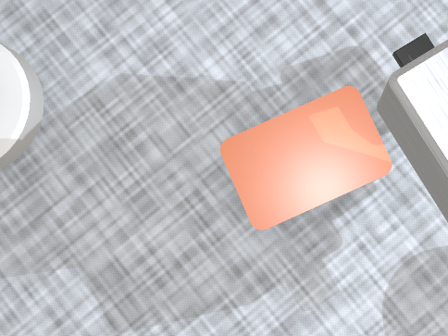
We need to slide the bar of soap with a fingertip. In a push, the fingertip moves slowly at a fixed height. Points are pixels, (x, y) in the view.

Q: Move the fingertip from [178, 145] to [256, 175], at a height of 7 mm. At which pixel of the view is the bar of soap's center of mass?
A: [306, 158]

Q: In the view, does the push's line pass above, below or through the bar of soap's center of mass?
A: Below it

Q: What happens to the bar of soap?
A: It slides, and turns counterclockwise by about 10° (seen from above).
